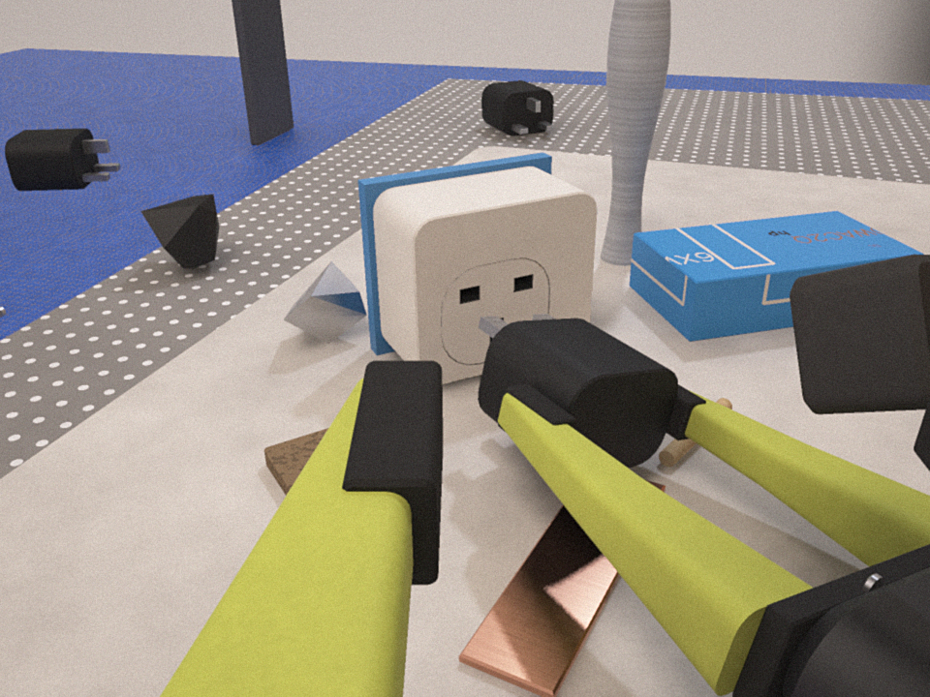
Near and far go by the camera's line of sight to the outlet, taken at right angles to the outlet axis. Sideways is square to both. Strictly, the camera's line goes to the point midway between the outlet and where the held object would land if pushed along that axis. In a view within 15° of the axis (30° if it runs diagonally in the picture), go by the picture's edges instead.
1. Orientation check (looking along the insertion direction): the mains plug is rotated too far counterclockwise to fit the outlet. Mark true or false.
False

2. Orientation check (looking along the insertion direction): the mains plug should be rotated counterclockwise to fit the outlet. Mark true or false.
True

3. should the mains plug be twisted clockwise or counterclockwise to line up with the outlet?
counterclockwise

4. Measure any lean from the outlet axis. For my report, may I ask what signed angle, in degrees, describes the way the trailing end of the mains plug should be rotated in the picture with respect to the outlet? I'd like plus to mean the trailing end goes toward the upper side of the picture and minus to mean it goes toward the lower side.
-4°

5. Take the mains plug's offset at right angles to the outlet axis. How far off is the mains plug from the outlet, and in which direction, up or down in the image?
7 mm down

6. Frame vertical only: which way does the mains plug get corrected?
Toward the top

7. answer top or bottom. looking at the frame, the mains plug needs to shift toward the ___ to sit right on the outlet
top

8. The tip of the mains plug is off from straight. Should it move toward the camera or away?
away

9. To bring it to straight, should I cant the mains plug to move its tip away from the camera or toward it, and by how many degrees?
Tip away from the camera, 5°

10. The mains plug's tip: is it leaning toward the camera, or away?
toward

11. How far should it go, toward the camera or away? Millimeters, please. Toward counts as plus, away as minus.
-8 mm

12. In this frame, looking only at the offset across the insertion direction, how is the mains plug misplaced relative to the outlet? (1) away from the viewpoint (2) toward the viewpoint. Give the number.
2

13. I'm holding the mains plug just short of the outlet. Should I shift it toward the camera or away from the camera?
I should shift it away from the camera.
